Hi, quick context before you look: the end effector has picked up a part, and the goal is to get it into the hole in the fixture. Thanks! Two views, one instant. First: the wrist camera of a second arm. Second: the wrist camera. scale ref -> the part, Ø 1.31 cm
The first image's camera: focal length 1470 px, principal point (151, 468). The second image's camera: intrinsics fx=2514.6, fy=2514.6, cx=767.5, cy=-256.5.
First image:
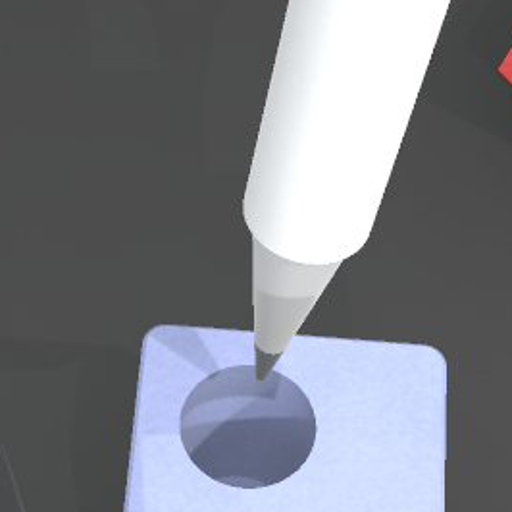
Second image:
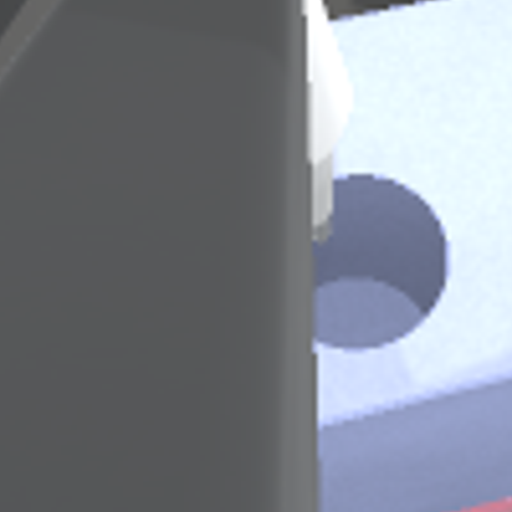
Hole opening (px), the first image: (247, 425)
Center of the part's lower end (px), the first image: (260, 376)
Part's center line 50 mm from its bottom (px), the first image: (353, 50)
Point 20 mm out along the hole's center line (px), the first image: (257, 343)
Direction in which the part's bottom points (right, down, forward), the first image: [-0.10, 0.52, 0.85]
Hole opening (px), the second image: (358, 260)
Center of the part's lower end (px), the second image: (321, 236)
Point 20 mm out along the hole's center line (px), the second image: (361, 190)
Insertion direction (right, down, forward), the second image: [-0.15, 0.47, 0.87]
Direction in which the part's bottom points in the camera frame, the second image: [0.00, 0.53, 0.85]
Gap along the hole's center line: 7 mm
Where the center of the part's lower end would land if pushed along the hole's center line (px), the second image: (321, 259)
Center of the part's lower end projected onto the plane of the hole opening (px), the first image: (257, 402)
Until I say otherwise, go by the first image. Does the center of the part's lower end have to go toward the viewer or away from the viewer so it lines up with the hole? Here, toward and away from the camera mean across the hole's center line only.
Toward
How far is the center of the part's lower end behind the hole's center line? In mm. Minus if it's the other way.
3
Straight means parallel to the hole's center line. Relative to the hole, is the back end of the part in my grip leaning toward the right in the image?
Yes
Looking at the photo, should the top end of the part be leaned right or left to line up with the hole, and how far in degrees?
Left, 5.3°
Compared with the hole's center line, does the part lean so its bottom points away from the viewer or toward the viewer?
Toward
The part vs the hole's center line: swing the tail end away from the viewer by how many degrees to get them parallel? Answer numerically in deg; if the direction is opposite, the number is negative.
-7.7
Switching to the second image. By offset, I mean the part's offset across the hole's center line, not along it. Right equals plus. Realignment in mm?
3 mm
